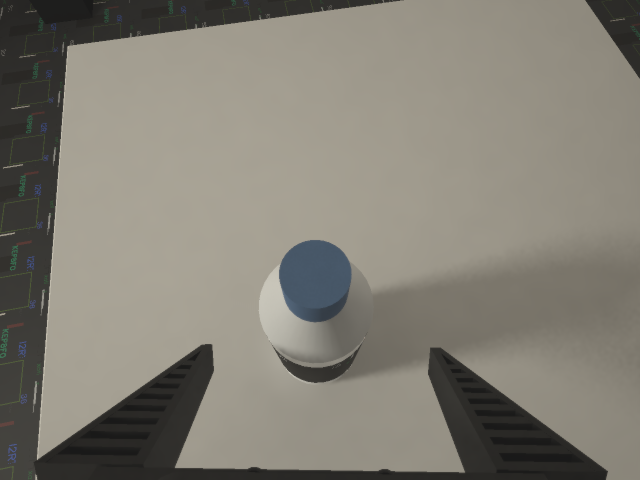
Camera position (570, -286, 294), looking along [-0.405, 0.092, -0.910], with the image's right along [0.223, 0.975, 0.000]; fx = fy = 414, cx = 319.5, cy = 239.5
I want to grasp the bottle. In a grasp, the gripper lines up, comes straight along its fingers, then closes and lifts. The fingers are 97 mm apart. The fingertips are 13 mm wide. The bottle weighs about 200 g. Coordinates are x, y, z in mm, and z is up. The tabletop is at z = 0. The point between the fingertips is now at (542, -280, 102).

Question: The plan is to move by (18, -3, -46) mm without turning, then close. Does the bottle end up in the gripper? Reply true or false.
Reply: false

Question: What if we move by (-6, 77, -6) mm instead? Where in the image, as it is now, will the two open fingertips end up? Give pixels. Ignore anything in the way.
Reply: (372, 310) and (572, 312)

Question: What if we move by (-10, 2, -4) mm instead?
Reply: (216, 336) and (423, 339)

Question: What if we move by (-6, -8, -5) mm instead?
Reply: (196, 350) and (404, 353)

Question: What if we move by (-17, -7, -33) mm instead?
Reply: (210, 338) and (390, 341)
